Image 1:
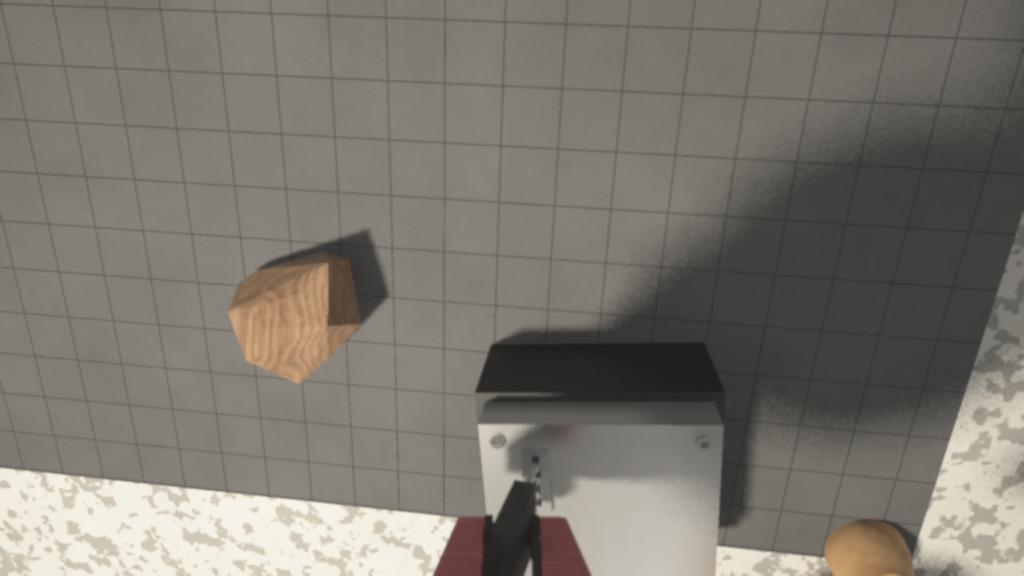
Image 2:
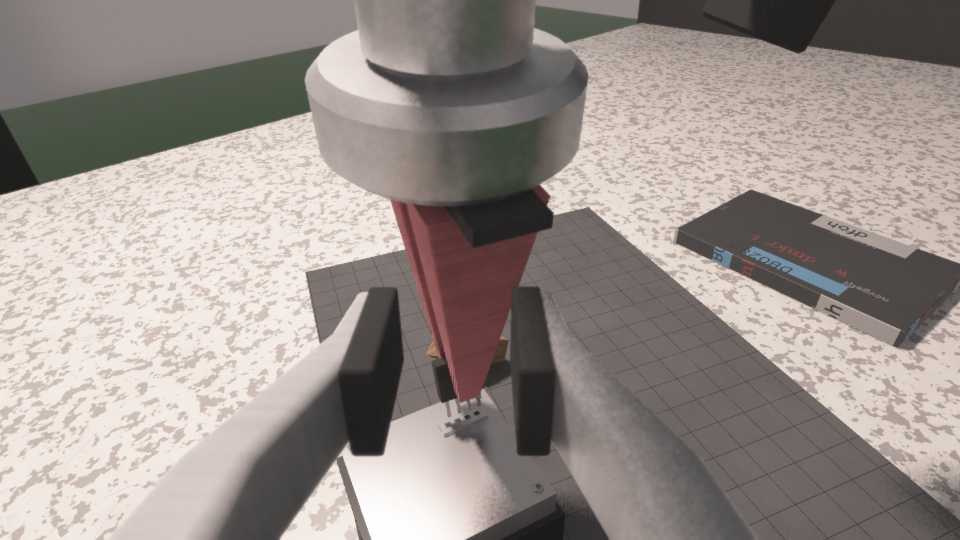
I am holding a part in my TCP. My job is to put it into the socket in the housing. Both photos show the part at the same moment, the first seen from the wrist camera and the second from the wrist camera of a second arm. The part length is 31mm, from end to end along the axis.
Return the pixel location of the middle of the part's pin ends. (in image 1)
[535, 489]
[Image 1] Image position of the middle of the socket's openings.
[536, 481]
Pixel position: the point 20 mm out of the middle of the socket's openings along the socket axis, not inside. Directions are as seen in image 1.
[530, 527]
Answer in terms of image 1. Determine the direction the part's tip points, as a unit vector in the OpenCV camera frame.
[0.29, -0.33, 0.90]
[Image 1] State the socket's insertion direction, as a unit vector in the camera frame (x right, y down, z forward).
[0.11, -0.33, 0.94]
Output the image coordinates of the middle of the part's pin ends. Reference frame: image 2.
[464, 410]
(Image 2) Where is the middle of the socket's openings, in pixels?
[462, 418]
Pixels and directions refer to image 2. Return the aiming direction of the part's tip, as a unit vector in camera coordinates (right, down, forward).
[0.12, 0.90, 0.43]
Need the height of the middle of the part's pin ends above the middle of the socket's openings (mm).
5.1 mm
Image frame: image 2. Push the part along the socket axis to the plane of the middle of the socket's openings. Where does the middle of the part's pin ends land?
[465, 417]
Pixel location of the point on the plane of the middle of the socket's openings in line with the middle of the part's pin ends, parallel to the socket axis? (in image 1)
[536, 478]
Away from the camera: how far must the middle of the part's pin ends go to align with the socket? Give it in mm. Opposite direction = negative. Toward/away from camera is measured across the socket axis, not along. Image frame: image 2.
-0.3
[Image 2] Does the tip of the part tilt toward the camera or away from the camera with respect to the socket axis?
toward
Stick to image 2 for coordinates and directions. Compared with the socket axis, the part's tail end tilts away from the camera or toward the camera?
away
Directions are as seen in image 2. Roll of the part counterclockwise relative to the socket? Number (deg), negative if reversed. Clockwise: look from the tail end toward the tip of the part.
-4
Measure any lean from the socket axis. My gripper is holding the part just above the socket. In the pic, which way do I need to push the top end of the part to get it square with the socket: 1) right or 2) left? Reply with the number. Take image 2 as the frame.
1
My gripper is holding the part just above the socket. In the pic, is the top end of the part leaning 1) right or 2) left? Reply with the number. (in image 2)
2
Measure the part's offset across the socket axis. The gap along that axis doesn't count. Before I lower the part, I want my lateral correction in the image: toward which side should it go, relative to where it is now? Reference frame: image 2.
The left.
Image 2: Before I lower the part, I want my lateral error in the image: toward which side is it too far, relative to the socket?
The right.
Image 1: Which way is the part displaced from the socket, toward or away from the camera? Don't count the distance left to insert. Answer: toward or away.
toward
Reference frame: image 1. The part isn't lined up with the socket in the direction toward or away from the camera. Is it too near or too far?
Too near
